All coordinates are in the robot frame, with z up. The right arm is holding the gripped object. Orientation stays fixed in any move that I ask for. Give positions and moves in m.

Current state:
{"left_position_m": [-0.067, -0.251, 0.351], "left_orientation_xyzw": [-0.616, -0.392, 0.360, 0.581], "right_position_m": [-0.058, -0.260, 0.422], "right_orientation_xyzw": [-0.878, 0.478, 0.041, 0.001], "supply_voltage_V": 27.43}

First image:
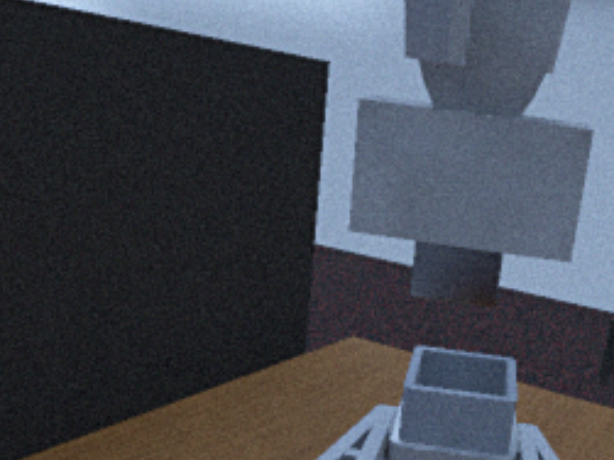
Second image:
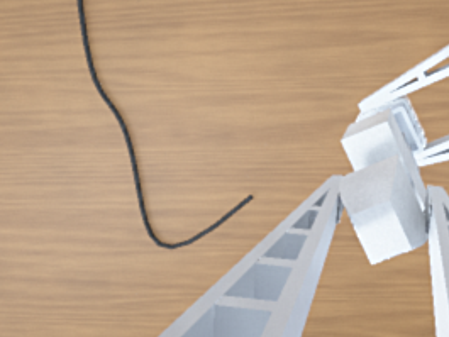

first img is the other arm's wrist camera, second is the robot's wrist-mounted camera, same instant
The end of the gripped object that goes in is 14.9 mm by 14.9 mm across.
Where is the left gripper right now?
[-0.067, -0.251, 0.351]

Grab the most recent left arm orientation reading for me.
[-0.616, -0.392, 0.360, 0.581]

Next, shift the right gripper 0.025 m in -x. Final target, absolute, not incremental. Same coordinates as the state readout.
[-0.083, -0.260, 0.422]
